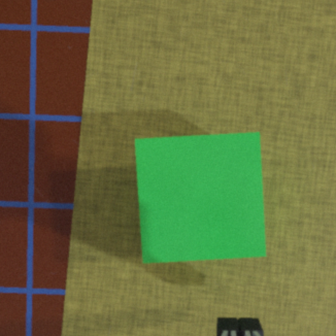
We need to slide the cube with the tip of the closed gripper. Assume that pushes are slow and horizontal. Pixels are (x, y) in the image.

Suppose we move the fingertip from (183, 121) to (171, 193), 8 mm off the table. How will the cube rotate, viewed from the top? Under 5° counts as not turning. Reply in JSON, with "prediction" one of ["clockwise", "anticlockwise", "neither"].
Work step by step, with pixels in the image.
In the image, it goes mostly down.
The center of mass is at (204, 201).
The push's line passes left of the center of mass.
Pushing down, left of the center of mass, turns it counterclockwise.
Answer: {"prediction": "anticlockwise"}
